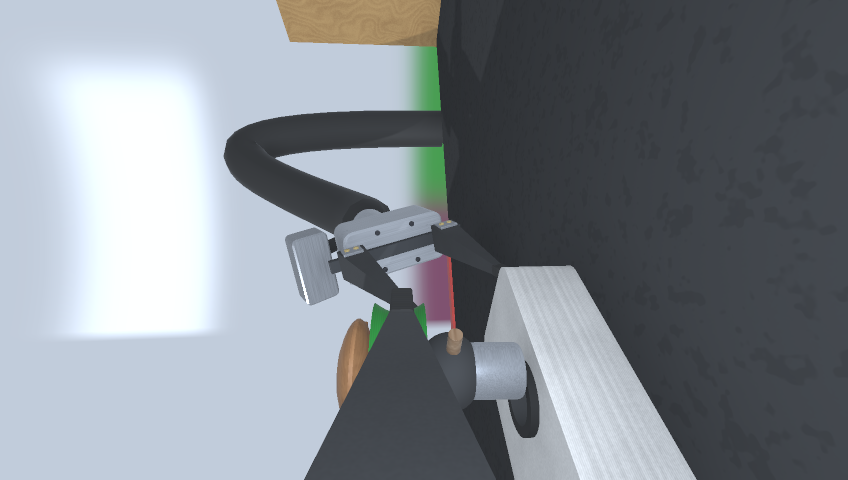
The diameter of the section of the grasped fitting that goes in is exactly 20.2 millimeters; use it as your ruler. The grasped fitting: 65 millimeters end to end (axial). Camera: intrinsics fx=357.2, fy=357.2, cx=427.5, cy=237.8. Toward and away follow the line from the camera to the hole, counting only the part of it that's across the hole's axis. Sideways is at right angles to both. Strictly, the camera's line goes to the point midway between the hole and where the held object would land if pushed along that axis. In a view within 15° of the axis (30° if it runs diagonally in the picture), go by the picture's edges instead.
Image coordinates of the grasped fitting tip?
(517, 369)
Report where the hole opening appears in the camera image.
(517, 396)
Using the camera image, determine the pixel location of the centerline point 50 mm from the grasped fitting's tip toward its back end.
(383, 371)
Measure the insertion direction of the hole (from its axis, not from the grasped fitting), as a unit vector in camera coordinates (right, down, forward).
[1.00, -0.01, 0.09]
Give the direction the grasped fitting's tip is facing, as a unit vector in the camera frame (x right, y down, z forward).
[1.00, 0.01, 0.07]
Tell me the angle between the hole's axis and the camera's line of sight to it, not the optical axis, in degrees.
73°
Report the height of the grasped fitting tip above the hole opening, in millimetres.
2 mm
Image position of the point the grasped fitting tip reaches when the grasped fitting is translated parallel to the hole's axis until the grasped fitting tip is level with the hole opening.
(522, 369)
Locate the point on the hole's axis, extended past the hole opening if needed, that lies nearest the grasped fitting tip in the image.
(513, 396)
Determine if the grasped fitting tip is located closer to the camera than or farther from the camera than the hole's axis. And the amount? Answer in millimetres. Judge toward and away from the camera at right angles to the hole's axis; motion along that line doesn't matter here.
Closer, 10 mm
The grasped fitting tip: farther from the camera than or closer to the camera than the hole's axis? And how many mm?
Closer, 10 mm
